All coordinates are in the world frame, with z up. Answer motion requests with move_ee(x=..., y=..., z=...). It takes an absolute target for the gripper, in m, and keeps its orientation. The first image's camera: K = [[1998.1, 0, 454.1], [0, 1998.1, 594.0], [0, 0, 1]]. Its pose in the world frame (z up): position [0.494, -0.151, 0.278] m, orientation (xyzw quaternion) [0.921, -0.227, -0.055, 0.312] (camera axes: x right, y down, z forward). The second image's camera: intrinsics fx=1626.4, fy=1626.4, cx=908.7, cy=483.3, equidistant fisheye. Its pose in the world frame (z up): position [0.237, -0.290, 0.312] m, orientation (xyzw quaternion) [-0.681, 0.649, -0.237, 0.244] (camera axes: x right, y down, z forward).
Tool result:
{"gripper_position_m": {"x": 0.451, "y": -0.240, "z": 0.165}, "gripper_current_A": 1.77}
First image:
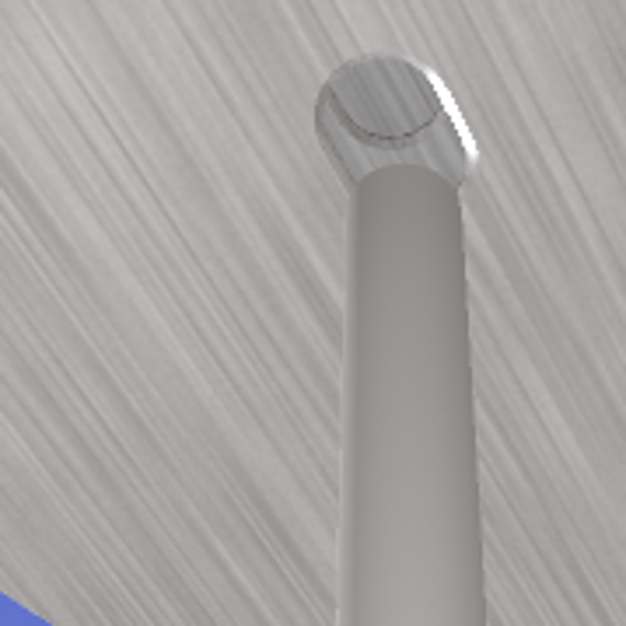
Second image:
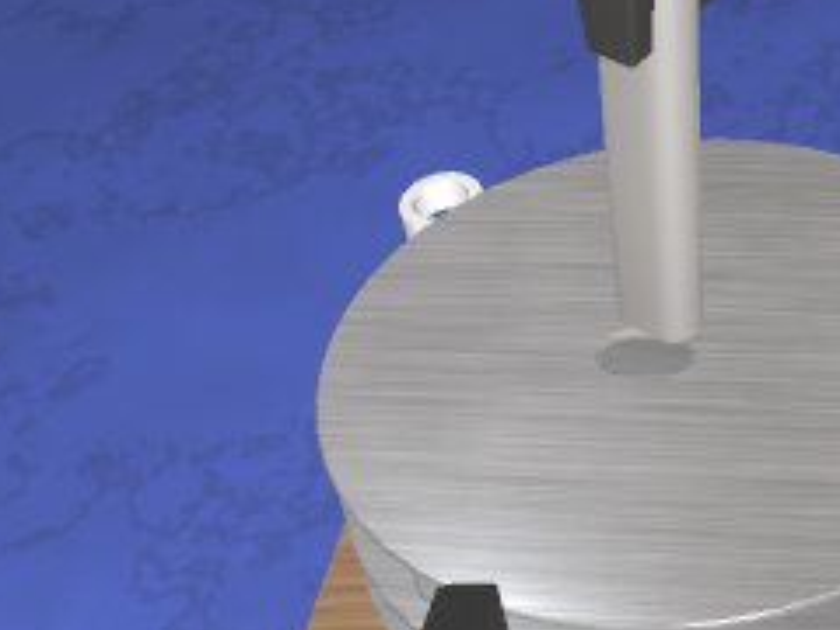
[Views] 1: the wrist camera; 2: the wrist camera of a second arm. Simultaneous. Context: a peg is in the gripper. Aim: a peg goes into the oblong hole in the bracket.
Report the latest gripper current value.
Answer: 1.77 A
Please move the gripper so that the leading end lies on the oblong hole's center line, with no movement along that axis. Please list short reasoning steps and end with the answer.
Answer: Now at {"x": 0.451, "y": -0.240, "z": 0.165}
Move by {"x": 0.003, "y": 0.005, "z": 0.000}
x: 0.451 + 0.003 = 0.454
y: -0.240 + 0.005 = -0.235
z: 0.165 + 0.000 = 0.165
Answer: move_ee(x=0.454, y=-0.235, z=0.165)
